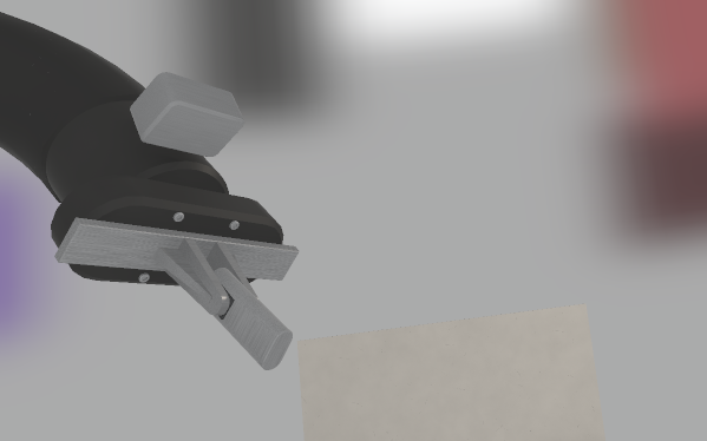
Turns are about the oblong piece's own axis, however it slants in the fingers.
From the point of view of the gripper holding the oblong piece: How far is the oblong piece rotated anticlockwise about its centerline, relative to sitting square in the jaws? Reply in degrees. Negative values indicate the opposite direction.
0
